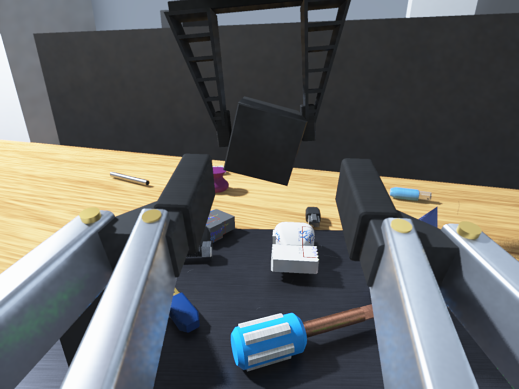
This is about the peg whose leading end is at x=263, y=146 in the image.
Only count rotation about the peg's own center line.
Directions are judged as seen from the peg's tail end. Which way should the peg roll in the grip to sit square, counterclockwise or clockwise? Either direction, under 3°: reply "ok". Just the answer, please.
Clockwise
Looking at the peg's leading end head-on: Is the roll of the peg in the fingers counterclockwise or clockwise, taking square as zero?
Clockwise
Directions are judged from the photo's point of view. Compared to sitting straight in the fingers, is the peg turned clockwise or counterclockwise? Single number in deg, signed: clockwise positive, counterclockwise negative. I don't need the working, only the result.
18.8
